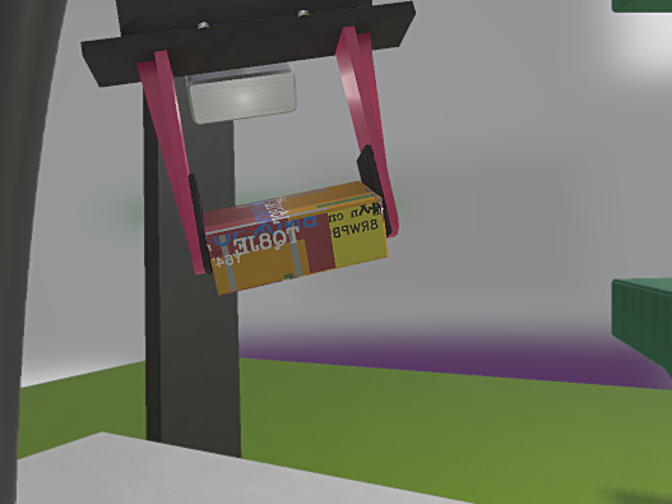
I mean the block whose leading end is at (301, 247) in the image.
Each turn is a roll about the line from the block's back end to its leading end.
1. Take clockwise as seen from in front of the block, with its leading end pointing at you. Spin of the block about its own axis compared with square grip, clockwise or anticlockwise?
Anticlockwise
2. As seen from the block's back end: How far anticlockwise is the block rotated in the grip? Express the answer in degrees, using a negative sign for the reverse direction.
-2
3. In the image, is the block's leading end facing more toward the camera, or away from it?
Toward
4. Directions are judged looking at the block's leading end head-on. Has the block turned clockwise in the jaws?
No
